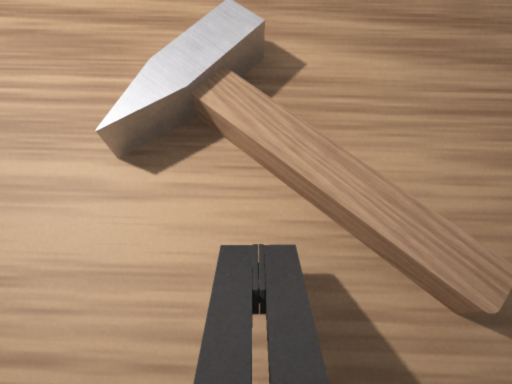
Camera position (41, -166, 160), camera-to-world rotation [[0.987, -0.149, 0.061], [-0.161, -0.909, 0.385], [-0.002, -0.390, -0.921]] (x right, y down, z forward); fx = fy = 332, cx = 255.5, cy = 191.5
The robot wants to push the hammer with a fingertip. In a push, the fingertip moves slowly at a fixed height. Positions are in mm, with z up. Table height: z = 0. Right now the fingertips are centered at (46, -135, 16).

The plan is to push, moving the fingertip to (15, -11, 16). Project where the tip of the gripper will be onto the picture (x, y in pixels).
(169, 51)

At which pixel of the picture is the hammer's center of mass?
(207, 80)

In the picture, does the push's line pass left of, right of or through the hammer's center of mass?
Left of it

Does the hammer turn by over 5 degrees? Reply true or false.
true
